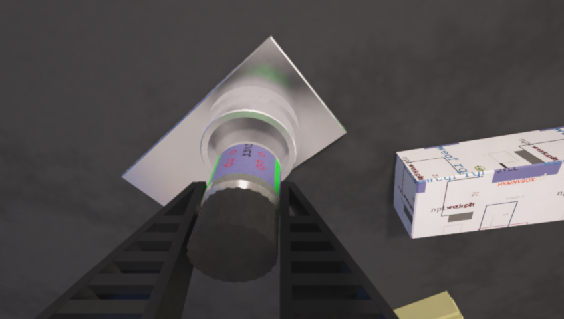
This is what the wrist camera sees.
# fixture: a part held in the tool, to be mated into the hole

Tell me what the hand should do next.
It's lined up and straight, so slide it straight in.
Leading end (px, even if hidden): (249, 166)
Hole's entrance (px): (248, 155)
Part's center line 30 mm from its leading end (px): (236, 234)
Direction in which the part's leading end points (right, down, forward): [0.00, -0.53, 0.85]
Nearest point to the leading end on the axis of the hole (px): (245, 167)
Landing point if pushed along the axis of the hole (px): (251, 153)
